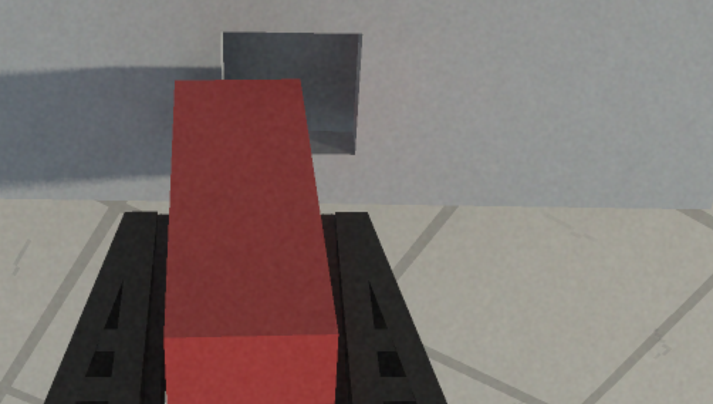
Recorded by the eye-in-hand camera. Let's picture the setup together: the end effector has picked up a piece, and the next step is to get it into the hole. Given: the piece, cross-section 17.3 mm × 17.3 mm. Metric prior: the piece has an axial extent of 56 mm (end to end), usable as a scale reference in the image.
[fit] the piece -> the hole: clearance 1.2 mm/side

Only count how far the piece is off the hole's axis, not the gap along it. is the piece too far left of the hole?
yes
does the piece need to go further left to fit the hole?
no
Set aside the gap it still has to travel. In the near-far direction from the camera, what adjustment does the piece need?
Move it nearer the camera.
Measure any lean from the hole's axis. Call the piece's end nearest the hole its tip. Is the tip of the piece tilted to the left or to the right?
The tip is tilted to the left.
